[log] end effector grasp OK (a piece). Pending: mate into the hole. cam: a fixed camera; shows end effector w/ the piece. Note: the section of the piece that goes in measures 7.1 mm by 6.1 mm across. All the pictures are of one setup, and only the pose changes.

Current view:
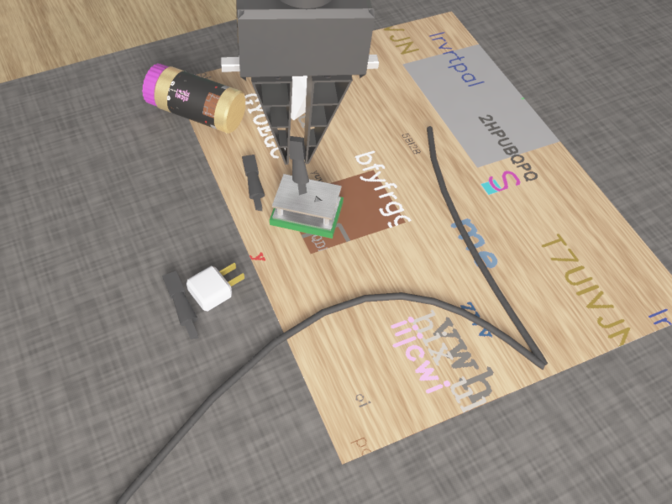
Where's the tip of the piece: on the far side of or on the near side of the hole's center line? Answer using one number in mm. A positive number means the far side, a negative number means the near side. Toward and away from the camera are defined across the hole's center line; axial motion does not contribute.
3.4
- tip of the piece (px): (302, 192)

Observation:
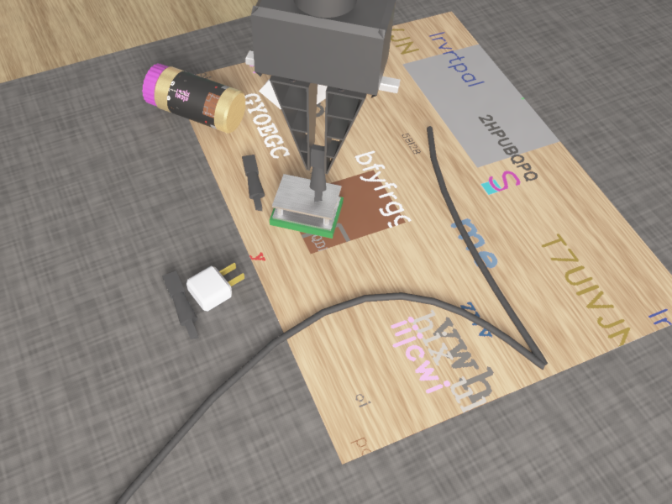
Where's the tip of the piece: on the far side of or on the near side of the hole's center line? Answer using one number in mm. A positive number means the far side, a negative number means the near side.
0.0
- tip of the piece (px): (317, 199)

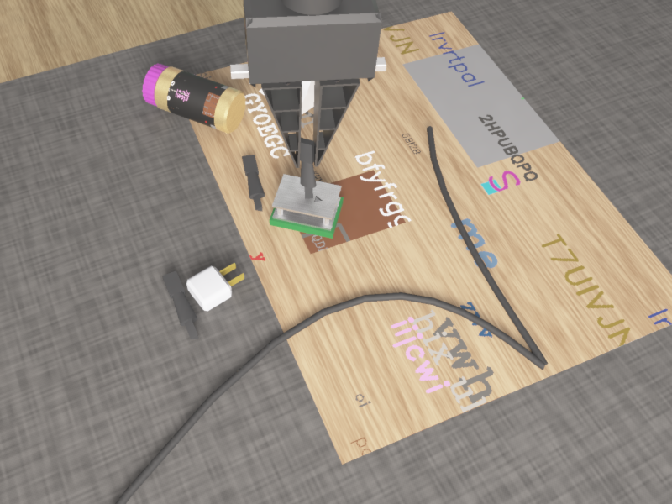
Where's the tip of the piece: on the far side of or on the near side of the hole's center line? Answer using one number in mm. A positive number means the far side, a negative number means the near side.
2.2
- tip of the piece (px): (308, 196)

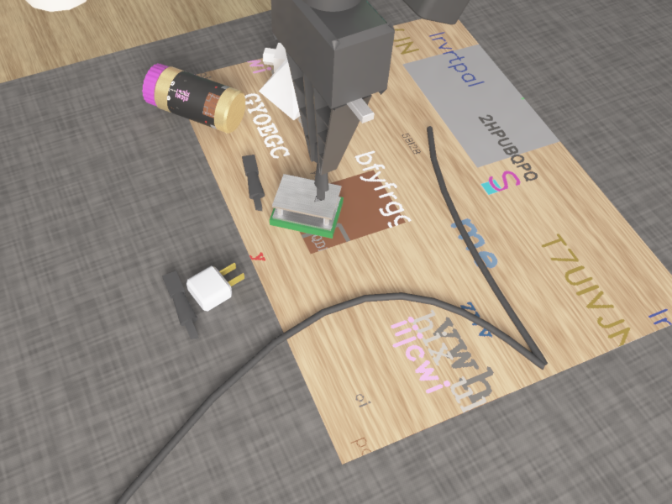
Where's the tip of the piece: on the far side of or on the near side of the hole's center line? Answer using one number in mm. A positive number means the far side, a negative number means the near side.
-5.7
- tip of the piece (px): (321, 197)

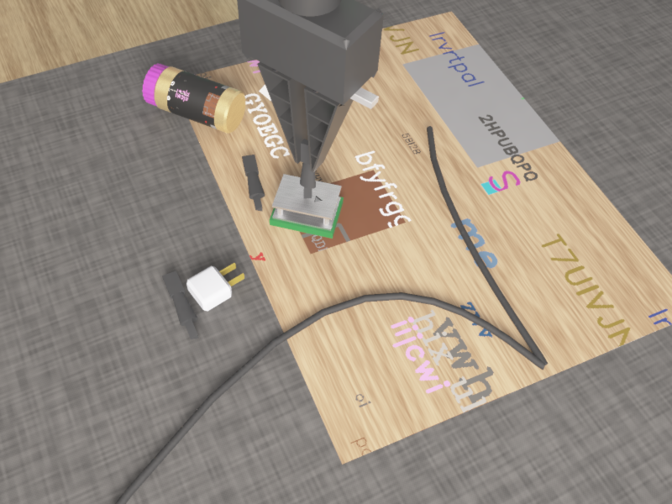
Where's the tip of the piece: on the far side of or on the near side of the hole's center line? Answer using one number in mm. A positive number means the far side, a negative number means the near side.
0.9
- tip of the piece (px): (307, 196)

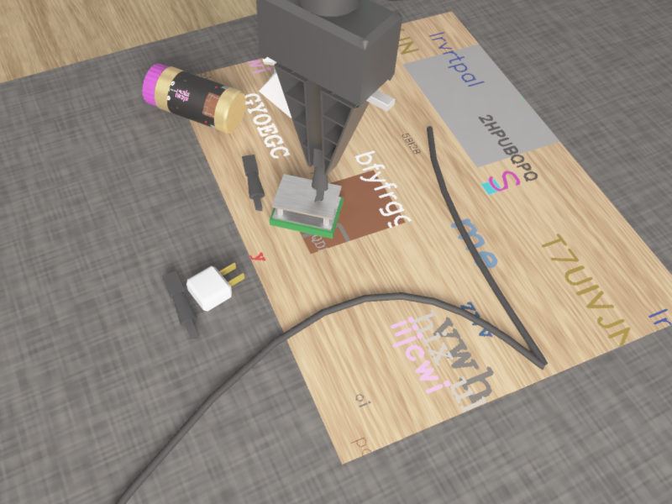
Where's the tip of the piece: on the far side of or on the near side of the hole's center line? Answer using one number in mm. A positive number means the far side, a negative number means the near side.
-0.6
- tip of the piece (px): (319, 198)

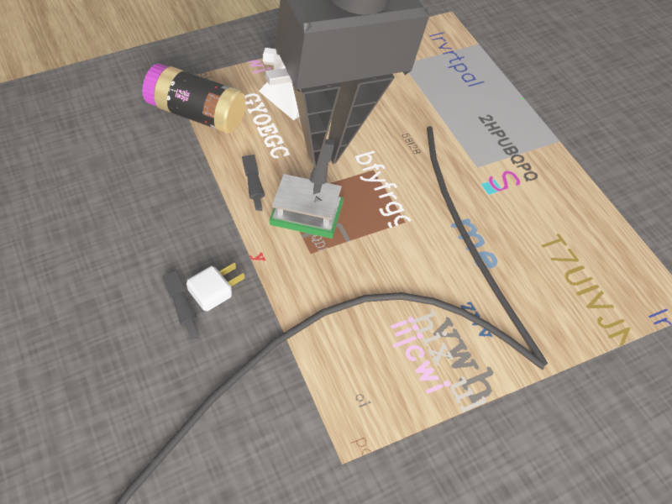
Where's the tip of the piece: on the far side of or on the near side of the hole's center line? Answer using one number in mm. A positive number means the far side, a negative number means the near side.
1.6
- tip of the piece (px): (315, 191)

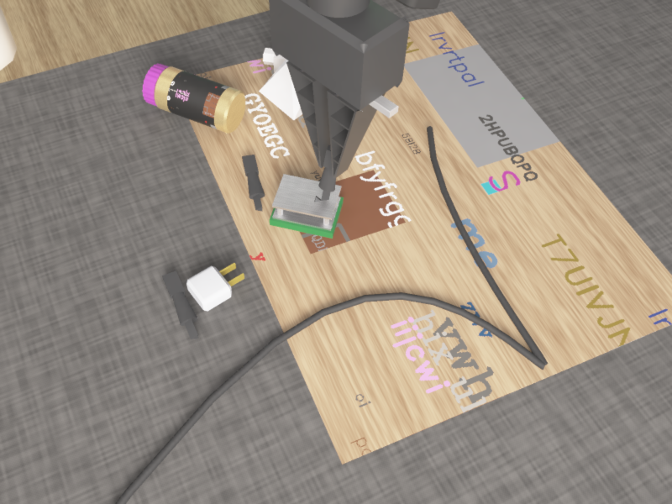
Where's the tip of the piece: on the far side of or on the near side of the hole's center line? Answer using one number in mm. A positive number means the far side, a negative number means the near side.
-0.1
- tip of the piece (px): (324, 198)
